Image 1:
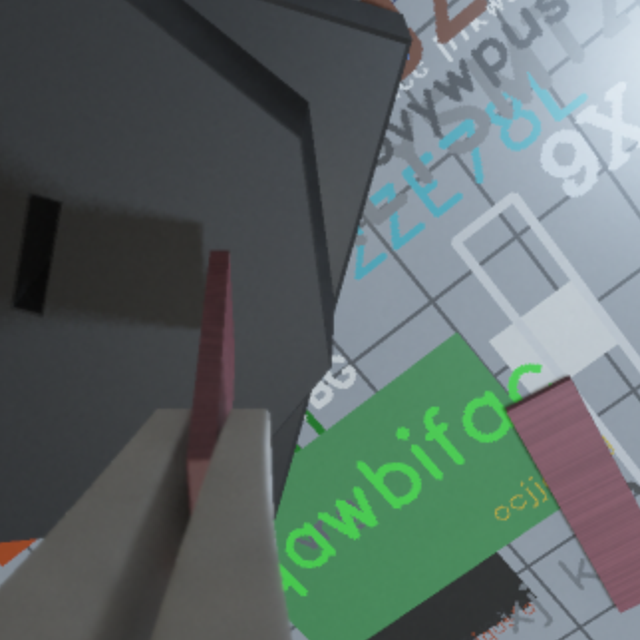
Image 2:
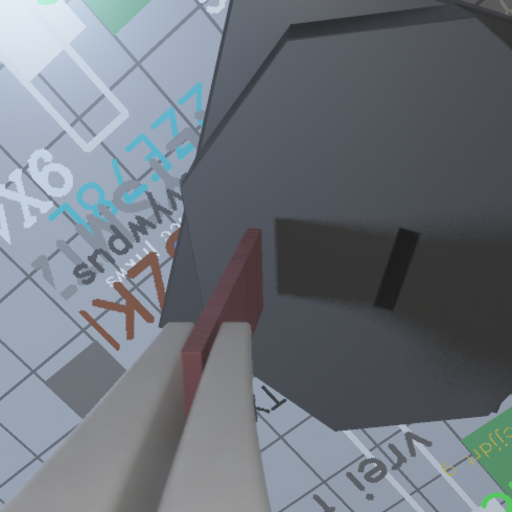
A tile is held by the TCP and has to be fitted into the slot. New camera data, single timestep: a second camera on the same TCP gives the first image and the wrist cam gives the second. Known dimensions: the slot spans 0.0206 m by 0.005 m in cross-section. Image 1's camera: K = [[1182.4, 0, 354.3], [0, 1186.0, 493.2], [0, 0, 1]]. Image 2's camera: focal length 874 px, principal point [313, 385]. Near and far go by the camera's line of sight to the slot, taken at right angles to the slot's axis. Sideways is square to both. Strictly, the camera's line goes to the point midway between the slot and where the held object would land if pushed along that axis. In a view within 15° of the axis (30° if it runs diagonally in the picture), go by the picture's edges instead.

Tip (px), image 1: [222, 304]
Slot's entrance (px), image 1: [35, 256]
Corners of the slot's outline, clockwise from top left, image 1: [30, 195], [59, 203], [40, 315], [12, 307]
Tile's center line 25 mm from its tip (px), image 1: [218, 364]
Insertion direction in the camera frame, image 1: [0.00, -0.46, 0.89]
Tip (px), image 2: [255, 268]
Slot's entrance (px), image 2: [396, 271]
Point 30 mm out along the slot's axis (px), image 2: [408, 319]
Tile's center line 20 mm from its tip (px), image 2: [243, 297]
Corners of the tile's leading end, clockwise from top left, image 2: [247, 228], [261, 228], [263, 307], [250, 307]
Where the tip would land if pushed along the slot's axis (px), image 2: [258, 252]
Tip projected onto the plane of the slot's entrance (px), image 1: [229, 283]
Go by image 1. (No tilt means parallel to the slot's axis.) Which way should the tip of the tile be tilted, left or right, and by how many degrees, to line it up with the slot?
Right, 5 degrees
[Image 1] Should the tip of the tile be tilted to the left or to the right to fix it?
The tip should be tilted to the right.
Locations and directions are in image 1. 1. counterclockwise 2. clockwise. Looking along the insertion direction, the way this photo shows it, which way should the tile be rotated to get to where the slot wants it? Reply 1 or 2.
2
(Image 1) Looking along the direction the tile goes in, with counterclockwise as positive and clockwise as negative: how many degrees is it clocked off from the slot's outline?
16°
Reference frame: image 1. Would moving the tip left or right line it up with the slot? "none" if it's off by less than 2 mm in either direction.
Left
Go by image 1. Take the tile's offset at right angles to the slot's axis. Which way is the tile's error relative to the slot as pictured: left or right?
Right
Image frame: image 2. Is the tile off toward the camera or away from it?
toward
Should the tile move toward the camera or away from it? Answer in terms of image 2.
away
